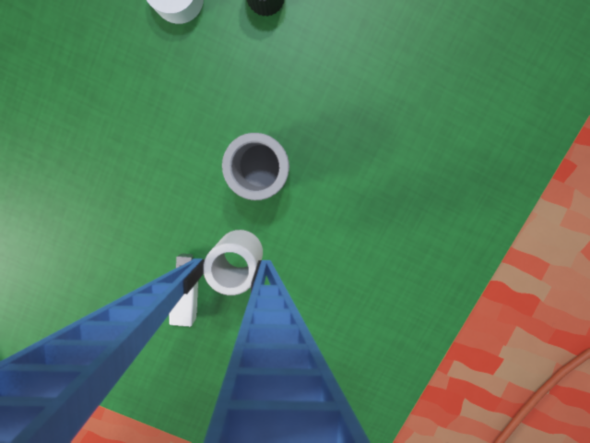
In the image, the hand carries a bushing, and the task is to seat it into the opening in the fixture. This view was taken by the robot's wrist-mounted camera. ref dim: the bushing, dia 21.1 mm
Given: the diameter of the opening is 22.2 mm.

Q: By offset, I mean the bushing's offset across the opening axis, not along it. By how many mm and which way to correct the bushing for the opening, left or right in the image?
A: 7.5 mm right

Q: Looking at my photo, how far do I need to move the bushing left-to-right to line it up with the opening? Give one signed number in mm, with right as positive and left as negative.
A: +7.5 mm

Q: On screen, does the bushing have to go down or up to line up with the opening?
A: Up

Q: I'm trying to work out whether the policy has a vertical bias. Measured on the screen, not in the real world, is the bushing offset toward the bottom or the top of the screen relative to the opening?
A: Bottom

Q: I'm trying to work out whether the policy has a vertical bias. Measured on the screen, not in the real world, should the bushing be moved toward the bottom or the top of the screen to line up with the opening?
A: Top
